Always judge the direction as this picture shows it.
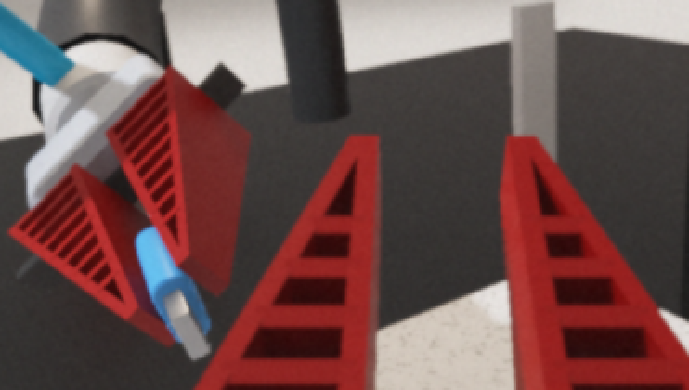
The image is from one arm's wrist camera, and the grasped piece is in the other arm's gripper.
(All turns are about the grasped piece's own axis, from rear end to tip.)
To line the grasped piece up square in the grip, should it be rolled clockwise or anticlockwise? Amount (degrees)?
anticlockwise, 21.9°
